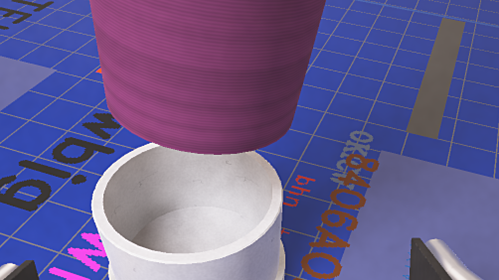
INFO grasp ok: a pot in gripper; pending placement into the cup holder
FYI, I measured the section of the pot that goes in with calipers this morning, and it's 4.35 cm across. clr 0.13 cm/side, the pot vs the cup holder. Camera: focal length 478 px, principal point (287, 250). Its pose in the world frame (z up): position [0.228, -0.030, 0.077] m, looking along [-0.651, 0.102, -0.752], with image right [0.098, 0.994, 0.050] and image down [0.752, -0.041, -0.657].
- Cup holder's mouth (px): (189, 190)
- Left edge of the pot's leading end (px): (106, 95)
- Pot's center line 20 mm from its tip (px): (208, 13)
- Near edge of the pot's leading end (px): (212, 154)
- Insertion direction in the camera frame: [-0.05, 0.66, 0.75]
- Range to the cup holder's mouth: 13.6 cm
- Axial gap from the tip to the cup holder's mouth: 27 mm
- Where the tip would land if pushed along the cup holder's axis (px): (211, 186)
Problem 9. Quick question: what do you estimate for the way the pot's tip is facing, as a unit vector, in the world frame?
[0.05, -0.13, -0.99]
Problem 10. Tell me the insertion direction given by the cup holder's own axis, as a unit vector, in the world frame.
[0.00, 0.00, -1.00]
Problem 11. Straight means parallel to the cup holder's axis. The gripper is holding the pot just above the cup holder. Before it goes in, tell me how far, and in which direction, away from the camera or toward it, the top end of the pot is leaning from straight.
2.2 degrees, away from the camera
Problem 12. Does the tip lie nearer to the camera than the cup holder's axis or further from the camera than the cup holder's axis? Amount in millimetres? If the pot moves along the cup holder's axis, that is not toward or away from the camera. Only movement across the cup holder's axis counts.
Further, 1 mm
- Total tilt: 8.1°
